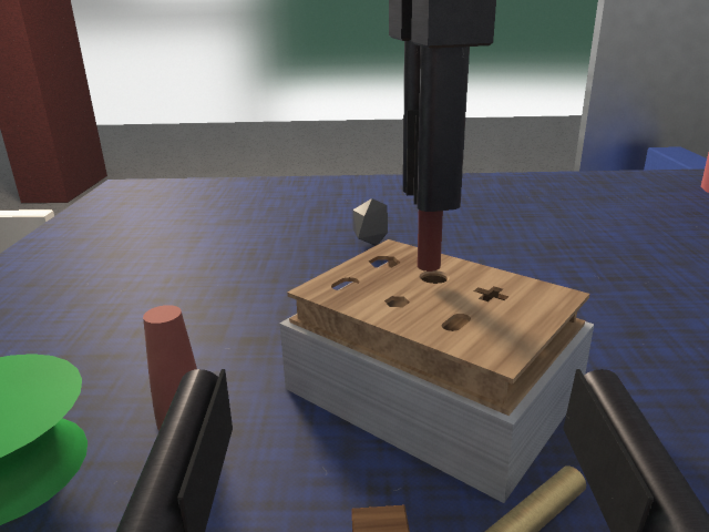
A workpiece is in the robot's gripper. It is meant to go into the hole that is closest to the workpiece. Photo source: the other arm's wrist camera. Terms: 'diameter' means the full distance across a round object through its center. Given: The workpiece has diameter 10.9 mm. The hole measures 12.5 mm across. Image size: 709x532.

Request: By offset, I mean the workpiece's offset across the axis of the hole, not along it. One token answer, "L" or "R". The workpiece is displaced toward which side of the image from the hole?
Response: L
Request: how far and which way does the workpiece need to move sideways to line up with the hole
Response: 2.8 mm right
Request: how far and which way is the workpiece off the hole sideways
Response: 2.8 mm left
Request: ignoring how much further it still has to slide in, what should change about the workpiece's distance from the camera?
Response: make it farther
